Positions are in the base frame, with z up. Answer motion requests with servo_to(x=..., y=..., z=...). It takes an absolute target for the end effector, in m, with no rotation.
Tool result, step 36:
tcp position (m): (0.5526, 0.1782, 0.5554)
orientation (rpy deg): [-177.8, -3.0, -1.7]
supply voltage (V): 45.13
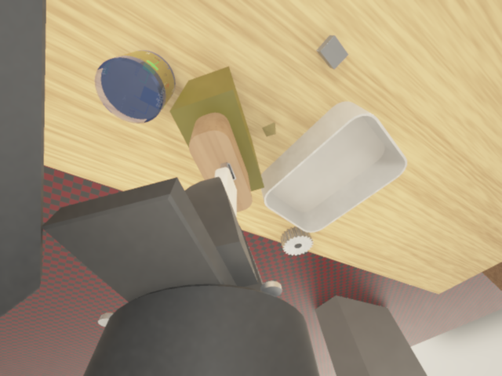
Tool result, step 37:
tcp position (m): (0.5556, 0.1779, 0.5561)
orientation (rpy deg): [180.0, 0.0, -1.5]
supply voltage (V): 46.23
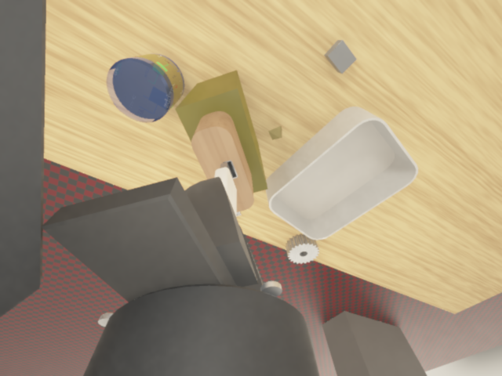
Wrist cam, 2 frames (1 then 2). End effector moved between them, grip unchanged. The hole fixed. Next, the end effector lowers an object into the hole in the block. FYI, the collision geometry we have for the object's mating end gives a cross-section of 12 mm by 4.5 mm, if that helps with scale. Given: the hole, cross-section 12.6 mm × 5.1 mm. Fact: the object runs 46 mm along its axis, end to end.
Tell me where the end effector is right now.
(0.5556, 0.1779, 0.5561)
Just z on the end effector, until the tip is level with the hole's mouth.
servo_to(x=0.5556, y=0.1779, z=0.5550)
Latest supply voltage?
46.23 V
